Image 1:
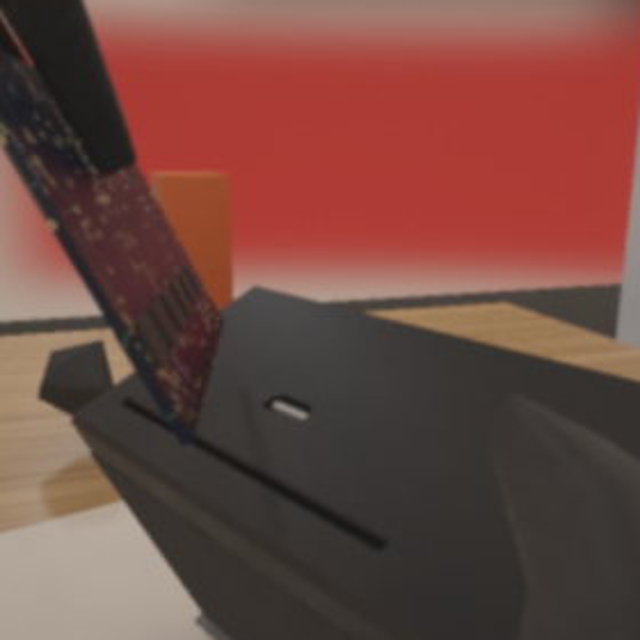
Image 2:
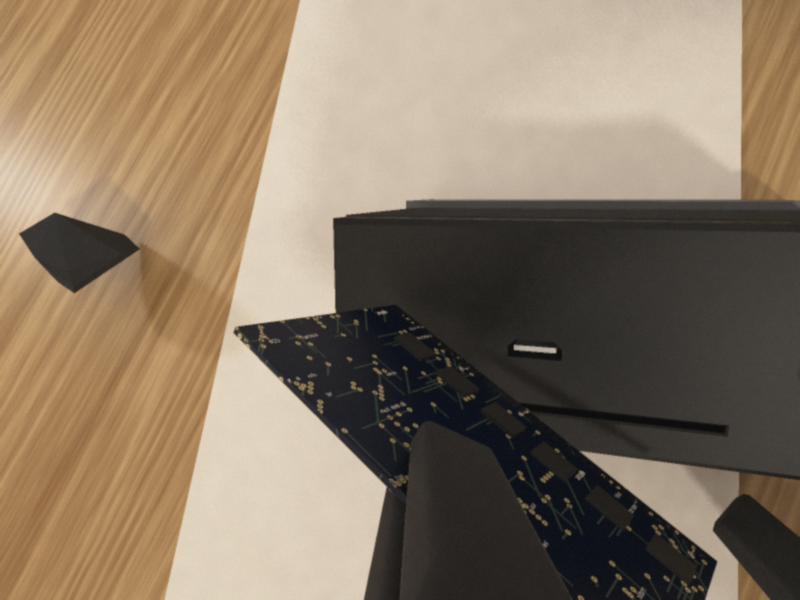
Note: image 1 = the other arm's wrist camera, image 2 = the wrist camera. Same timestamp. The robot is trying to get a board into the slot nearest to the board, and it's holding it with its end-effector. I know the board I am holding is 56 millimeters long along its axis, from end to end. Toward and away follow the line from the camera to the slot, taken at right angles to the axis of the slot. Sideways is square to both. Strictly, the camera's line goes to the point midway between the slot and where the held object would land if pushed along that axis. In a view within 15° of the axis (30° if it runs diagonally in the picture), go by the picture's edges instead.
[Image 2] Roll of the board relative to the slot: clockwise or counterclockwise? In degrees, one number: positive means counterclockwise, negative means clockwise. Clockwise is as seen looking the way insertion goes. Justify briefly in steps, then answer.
Across its leading end, its midline runs from (401, 311) to (704, 554)
Matched to the slot, that would run from (382, 384) to (744, 461)
So it's rolled about 29° clockwise
So: -29

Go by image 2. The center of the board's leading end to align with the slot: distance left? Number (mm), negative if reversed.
0.5

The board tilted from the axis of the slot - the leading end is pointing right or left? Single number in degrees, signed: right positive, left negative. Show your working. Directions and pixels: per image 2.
Leading end at (531, 416)
50 mm back along its center line: (419, 482)
If it were straight, that would be at (494, 523)
The difference has a component of 85.2 px left
At about 5.97 px/mm, that's 85.2 / 5.97 = 14.3 mm
Its back end leans asin(14.3 / 50) = 17° that way, so its leading end points right
So: 17

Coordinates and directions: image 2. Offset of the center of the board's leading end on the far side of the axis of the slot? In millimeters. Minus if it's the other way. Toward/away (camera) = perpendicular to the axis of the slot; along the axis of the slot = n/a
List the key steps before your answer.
Image 2: leading end at (531, 416), slot at (532, 408)
Image 1: leading end at (209, 366), slot at (226, 457)
Let g be the gap along the axis, d the offset away from image 2's camera, and s the offset to the right in image 2
s ≈ 0.5 mm
In image 2 it looks 1.7 mm out along the axis: 0.36 g + 0.93 d = 1.7
In image 1 it looks 16.3 mm out along the axis: 0.85 g - 0.02 d - 0.53 s = 16.3
Solving: g = 19.4 mm, d = -5.7 mm
So: -5.7
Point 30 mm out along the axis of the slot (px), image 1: (155, 334)
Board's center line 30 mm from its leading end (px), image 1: (126, 219)
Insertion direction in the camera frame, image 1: [0.33, 0.77, 0.55]
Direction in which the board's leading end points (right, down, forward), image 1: [0.44, 0.85, 0.30]
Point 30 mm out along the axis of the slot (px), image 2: (516, 453)
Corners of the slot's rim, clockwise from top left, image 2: (378, 388), (716, 426), (716, 433), (378, 394)
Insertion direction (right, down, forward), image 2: [0.33, -0.17, 0.93]
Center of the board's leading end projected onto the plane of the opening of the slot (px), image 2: (540, 391)
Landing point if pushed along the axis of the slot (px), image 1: (252, 443)

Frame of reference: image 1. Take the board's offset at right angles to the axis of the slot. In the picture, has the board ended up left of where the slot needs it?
No

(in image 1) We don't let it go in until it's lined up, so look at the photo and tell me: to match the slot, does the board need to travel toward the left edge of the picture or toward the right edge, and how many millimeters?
Toward the left edge, 5.8 mm
